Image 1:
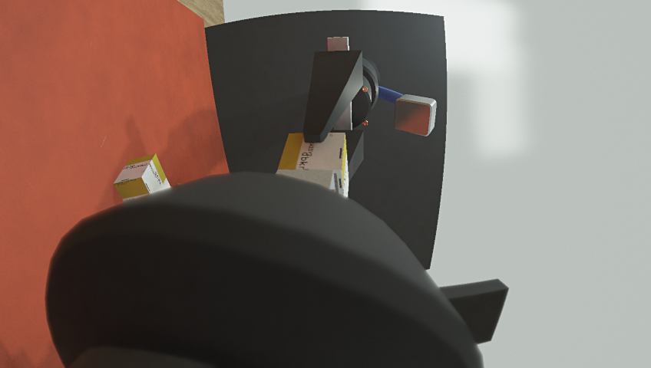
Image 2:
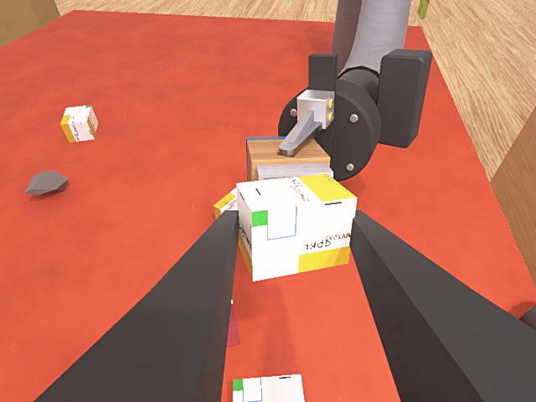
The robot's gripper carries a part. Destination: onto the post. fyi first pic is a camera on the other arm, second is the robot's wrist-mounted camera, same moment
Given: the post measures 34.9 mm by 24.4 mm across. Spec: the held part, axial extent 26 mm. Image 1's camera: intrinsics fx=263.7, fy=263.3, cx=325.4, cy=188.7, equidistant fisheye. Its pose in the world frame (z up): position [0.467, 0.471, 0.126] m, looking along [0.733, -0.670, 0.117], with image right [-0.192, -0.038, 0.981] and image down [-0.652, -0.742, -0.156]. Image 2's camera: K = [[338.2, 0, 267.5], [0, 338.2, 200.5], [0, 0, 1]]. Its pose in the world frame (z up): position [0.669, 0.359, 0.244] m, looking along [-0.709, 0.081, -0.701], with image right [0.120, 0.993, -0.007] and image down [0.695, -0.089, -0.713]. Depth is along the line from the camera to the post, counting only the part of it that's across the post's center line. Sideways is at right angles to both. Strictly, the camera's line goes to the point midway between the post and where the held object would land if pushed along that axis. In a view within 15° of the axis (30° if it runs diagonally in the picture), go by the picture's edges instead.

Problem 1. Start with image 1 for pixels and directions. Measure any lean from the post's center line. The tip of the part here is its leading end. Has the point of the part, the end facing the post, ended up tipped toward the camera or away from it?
Away from it

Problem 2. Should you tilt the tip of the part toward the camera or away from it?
toward

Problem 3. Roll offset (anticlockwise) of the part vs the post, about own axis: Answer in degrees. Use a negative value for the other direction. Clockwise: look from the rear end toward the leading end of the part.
+0.3

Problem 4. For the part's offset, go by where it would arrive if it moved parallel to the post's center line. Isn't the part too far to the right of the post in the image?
Yes

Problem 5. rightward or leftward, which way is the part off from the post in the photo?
rightward

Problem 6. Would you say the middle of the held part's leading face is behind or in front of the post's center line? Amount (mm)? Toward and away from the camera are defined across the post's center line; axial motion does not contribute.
behind, 8 mm

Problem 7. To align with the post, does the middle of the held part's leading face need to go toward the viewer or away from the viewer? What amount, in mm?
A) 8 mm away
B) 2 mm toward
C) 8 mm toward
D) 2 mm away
C
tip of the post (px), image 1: (310, 199)
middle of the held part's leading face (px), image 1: (314, 195)
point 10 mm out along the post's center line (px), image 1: (313, 185)
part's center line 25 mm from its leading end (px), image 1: (320, 161)
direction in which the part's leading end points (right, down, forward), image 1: [-0.11, 0.79, -0.60]
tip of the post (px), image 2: (295, 197)
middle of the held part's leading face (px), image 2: (282, 209)
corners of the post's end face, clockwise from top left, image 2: (258, 174), (333, 172), (329, 218), (258, 221)
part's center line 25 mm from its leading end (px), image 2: (303, 238)
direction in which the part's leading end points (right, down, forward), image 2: [-0.28, -0.42, 0.86]
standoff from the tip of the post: 11 mm
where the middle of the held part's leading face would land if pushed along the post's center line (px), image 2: (278, 199)
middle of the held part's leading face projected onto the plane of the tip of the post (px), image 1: (311, 211)
